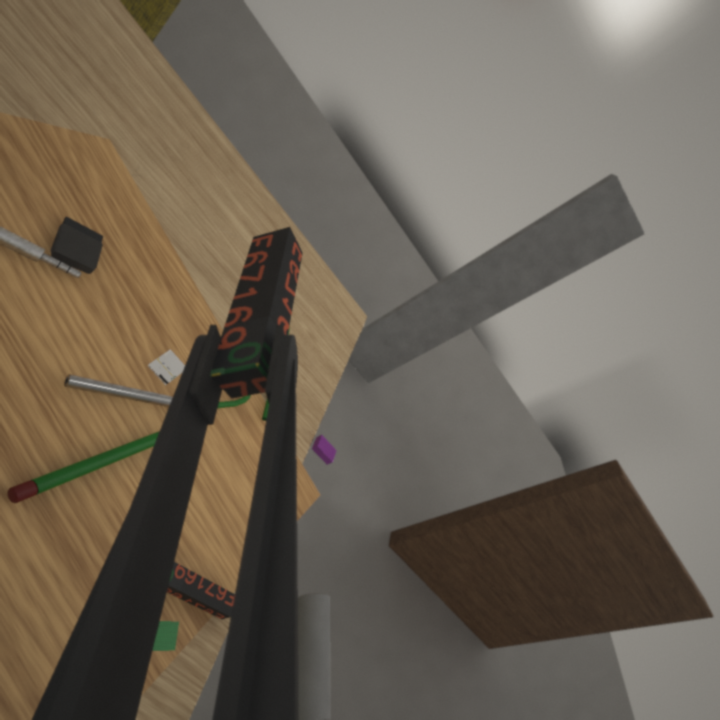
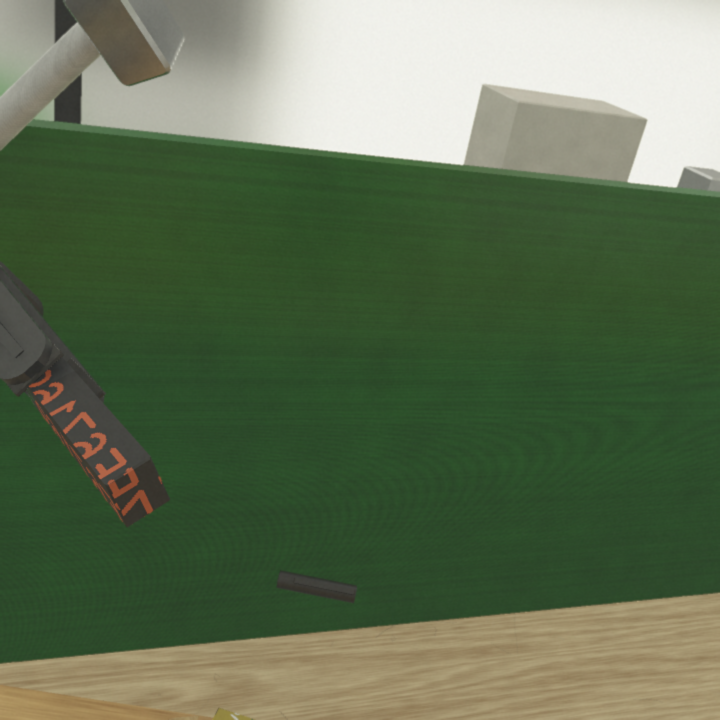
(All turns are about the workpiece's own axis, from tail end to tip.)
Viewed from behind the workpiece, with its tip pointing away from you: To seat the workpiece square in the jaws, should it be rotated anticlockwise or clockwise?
Clockwise
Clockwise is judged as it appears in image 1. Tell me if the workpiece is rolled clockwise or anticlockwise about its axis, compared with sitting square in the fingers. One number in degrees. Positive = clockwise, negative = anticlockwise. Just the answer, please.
-17
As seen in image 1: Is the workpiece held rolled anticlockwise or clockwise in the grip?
Anticlockwise
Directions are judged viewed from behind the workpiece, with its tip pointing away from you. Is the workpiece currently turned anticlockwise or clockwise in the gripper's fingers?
Anticlockwise
